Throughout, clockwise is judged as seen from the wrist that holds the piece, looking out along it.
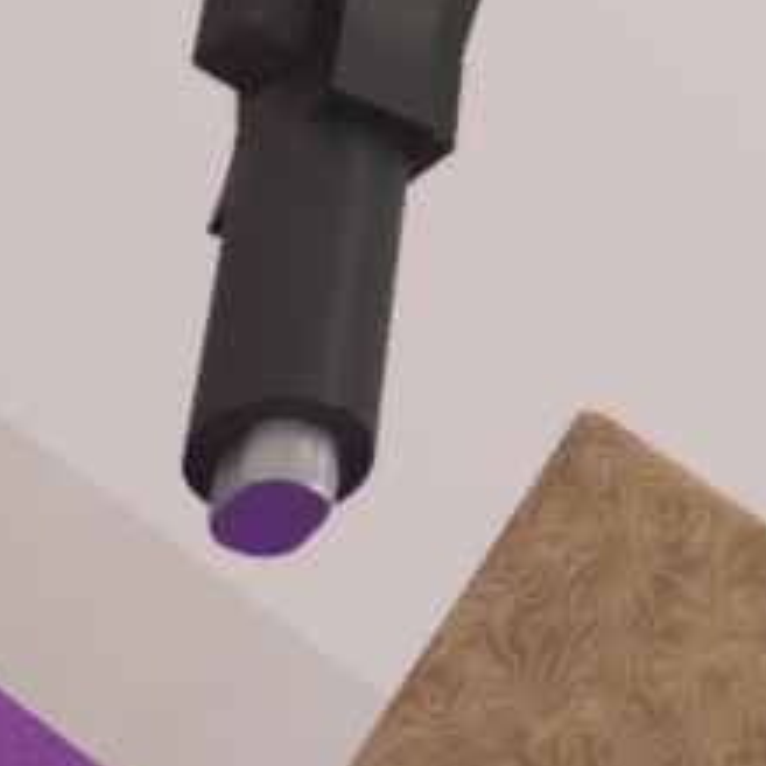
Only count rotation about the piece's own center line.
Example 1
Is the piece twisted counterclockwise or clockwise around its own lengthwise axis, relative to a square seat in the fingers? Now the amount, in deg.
11 degrees clockwise
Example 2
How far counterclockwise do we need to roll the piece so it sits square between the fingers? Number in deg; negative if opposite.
11
